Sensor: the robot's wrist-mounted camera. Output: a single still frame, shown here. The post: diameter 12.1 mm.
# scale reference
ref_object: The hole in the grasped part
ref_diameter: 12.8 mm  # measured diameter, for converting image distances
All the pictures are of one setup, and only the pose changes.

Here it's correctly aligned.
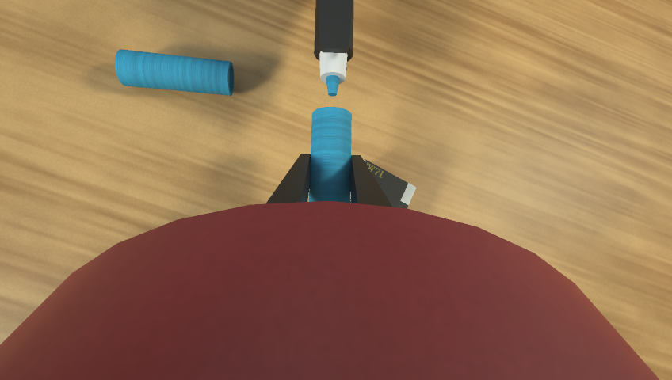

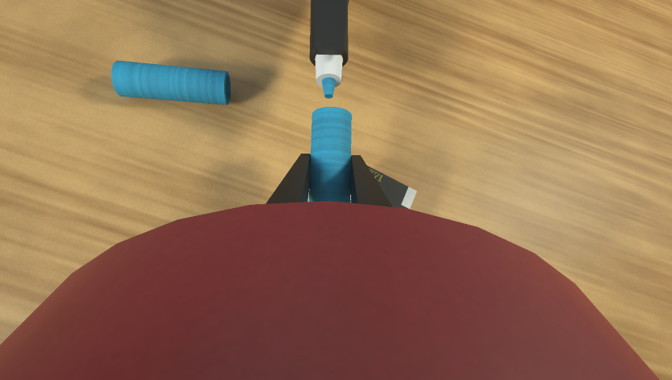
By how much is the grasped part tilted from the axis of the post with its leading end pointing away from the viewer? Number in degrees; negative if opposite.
-5
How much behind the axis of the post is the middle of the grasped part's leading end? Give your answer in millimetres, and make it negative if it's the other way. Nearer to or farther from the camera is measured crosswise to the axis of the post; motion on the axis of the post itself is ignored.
1.0
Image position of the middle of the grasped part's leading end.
[331, 114]
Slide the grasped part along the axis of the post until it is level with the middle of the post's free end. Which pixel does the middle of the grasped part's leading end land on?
[331, 97]
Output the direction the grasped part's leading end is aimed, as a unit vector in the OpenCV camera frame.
[0.02, -0.99, 0.15]
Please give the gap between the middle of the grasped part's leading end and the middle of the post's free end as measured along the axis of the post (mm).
7.9

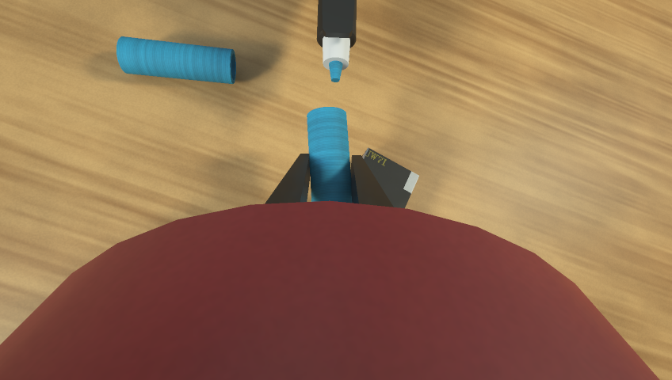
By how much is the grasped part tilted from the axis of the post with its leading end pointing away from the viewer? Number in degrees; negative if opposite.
0
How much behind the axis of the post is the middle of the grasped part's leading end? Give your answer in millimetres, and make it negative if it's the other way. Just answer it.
1.7
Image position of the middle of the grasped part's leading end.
[326, 114]
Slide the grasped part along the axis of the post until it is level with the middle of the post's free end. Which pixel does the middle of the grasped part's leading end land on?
[327, 82]
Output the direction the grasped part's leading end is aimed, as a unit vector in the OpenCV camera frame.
[-0.07, -0.99, 0.15]
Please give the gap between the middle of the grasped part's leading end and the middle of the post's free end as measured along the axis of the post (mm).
14.7

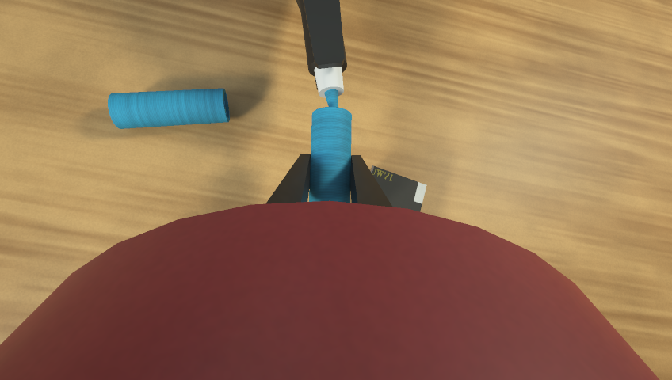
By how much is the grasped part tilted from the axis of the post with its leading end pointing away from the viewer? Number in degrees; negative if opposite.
1
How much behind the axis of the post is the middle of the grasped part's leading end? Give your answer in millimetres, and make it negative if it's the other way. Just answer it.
-1.1
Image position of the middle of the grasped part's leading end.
[331, 114]
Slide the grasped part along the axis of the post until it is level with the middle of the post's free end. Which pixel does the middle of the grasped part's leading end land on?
[330, 107]
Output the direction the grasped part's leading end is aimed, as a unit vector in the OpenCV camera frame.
[0.02, -0.99, 0.15]
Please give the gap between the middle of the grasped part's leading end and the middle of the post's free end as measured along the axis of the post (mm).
3.0
